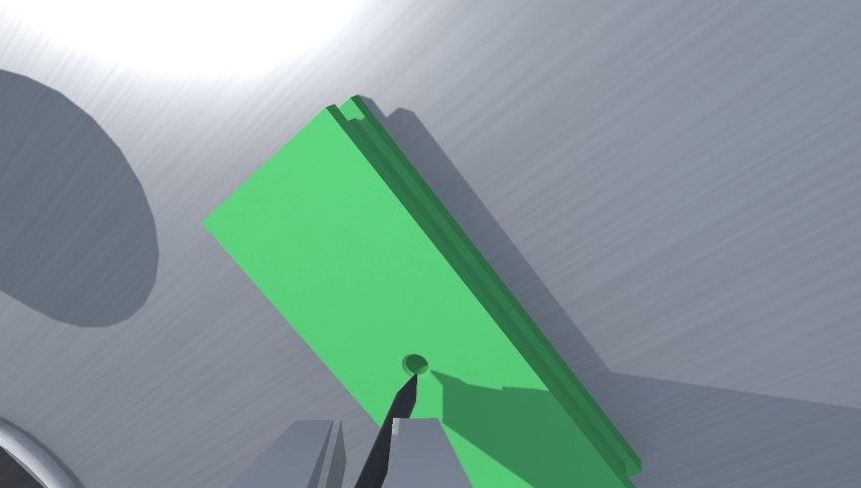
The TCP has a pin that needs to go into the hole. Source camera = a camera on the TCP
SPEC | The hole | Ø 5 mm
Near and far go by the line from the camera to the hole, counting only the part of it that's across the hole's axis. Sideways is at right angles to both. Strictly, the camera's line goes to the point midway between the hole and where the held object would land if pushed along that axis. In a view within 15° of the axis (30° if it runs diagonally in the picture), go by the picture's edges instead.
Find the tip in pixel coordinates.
(416,374)
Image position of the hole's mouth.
(416,366)
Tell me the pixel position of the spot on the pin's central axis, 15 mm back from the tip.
(391,433)
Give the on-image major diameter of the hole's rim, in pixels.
24
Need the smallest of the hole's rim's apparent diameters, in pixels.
18
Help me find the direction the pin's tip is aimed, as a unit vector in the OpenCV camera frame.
[0.28, -0.55, 0.79]
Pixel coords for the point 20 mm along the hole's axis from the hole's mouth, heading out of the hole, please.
(383,430)
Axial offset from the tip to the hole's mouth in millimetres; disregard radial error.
3.0 mm
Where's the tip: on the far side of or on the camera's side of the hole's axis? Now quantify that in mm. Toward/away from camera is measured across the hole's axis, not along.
0.5 mm to the camera's side
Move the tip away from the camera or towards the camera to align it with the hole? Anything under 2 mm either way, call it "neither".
neither
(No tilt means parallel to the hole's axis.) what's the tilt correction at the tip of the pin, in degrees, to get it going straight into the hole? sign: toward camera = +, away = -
-10°
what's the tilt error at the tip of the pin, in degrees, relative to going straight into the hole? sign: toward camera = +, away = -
+10°
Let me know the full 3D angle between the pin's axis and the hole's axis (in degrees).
10
